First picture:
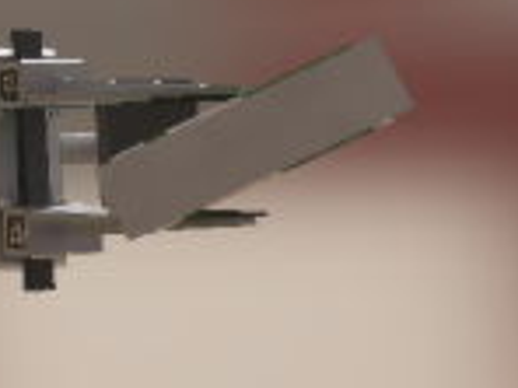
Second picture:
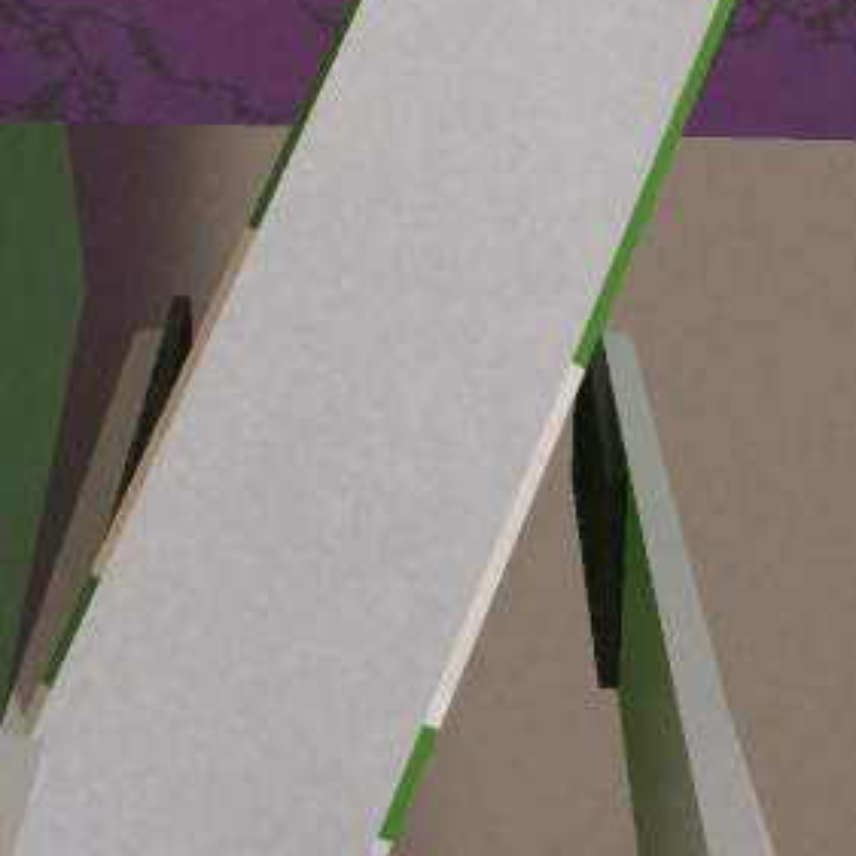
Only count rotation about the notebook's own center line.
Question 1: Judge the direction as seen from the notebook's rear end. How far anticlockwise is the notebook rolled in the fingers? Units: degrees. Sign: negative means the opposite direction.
-23
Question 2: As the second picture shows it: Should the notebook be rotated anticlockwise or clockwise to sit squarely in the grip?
anticlockwise
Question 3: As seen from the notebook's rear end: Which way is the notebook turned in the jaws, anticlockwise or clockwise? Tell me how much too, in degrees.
23 deg clockwise
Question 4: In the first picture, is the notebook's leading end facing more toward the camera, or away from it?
toward
